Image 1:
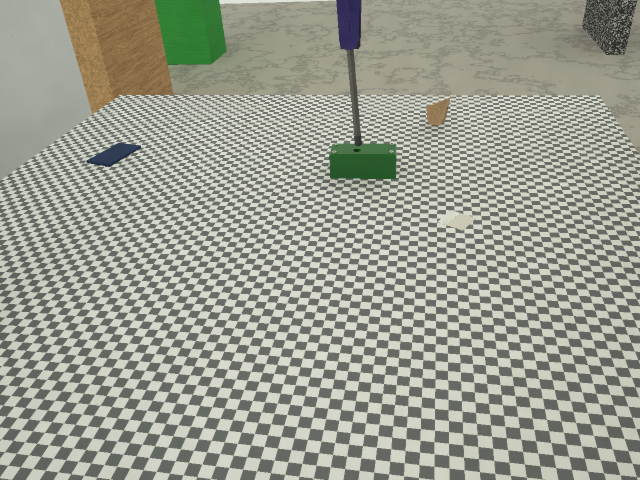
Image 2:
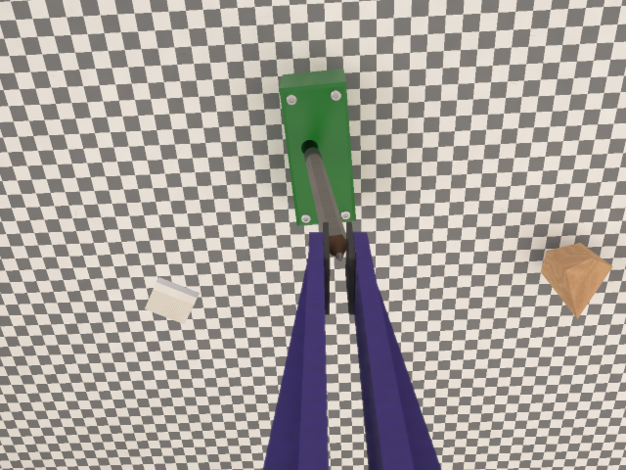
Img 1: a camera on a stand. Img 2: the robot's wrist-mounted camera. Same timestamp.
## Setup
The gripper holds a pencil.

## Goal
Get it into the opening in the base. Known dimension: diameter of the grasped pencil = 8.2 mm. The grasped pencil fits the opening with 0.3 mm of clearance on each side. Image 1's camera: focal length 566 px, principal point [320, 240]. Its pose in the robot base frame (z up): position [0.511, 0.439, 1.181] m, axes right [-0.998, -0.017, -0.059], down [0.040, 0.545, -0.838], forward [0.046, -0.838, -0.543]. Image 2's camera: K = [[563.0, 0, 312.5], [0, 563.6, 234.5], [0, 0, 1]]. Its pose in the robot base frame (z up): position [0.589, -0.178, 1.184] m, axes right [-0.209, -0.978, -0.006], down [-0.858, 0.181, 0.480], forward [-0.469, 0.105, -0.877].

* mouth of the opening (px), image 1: [357, 150]
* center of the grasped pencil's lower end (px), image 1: [358, 145]
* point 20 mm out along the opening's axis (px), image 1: [356, 133]
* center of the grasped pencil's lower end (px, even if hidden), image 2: [312, 155]
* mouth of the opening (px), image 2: [309, 148]
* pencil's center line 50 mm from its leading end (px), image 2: [321, 189]
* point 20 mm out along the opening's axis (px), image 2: [309, 162]
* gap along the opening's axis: 6 mm
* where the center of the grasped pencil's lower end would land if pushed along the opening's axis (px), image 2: [312, 150]
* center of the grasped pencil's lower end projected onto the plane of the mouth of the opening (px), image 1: [358, 149]

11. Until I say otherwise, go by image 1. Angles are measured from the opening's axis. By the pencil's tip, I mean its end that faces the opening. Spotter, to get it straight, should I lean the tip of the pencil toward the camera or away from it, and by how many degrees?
Away from the camera, 5°

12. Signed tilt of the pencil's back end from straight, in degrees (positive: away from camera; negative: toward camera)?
+5°

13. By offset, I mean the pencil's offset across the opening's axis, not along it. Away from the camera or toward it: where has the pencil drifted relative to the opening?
Away from it

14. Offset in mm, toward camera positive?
-1 mm

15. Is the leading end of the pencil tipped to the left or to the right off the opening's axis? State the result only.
right

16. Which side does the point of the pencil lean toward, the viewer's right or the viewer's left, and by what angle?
The viewer's right, 3°

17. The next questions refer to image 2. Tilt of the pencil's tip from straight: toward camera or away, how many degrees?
Away, 5°

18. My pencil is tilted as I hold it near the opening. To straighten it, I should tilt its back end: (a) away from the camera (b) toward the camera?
a
